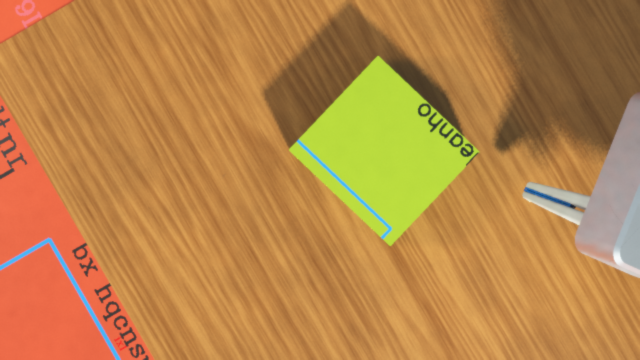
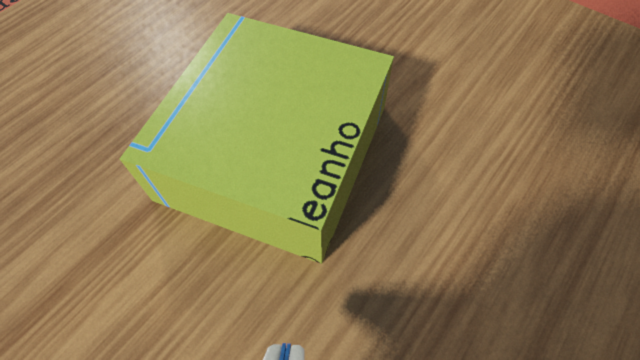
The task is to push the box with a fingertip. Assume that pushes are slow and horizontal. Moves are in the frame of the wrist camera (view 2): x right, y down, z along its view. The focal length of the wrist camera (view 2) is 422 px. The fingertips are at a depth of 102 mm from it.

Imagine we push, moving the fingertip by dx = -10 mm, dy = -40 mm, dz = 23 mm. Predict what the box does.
It slides along with almost no turn.

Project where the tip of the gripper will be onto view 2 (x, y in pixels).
(258, 184)

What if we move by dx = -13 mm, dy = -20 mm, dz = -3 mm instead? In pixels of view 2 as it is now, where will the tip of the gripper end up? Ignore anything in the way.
(232, 273)

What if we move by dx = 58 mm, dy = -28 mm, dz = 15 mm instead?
(500, 229)

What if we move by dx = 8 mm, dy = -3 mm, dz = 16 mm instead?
(318, 318)
